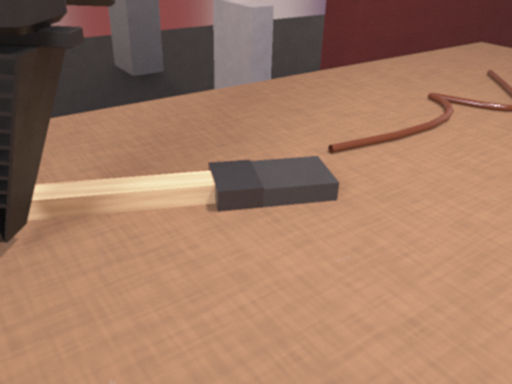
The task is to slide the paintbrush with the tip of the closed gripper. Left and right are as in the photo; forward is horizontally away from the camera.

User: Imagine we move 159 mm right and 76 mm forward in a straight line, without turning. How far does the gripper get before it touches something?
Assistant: About 69 mm
